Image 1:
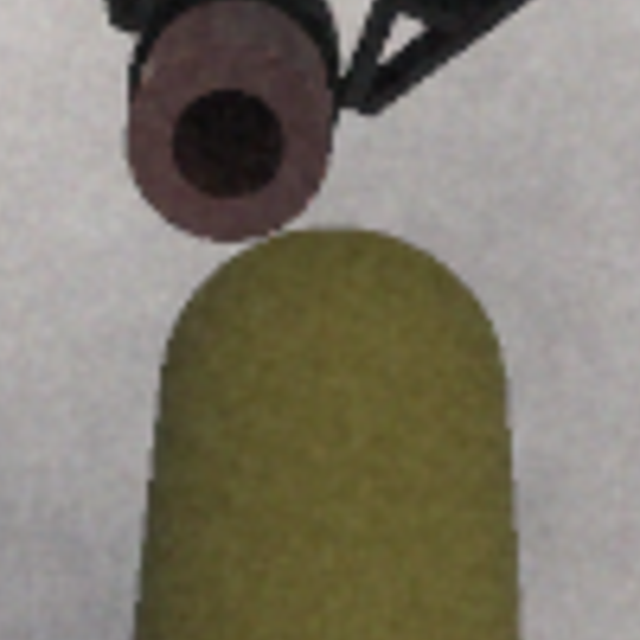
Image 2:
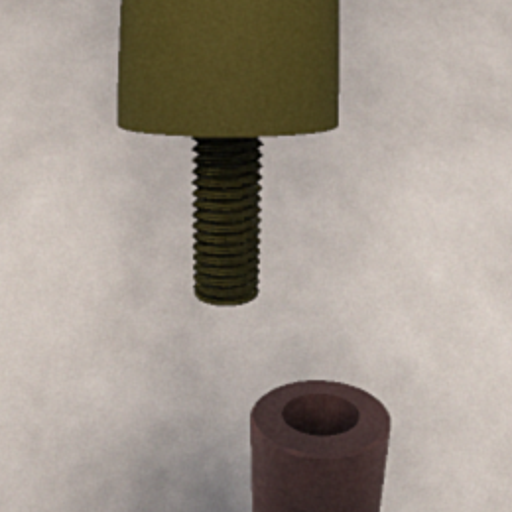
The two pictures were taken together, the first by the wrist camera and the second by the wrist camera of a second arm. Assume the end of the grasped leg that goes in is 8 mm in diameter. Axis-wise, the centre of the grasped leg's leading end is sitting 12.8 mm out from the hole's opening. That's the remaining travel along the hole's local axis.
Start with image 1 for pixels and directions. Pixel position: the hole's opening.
(228, 144)
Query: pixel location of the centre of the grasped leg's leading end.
(334, 307)
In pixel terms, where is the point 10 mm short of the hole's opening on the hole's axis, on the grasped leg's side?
(224, 174)
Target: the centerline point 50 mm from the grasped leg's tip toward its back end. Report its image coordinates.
(329, 567)
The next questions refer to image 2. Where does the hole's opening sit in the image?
(320, 413)
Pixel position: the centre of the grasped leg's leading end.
(226, 294)
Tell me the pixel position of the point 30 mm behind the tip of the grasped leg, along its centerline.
(229, 38)
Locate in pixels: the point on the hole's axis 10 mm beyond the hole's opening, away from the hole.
(324, 339)
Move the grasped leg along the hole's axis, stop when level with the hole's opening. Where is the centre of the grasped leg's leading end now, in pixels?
(229, 386)
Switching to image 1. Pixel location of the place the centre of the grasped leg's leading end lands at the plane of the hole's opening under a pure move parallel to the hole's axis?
(332, 259)
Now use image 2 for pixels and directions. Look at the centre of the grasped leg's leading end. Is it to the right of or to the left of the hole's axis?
left
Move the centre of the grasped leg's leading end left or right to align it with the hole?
right
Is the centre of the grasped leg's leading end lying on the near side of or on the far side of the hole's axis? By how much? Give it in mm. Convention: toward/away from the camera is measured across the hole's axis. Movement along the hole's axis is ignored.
far side, 6 mm
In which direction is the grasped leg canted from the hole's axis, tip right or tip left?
left
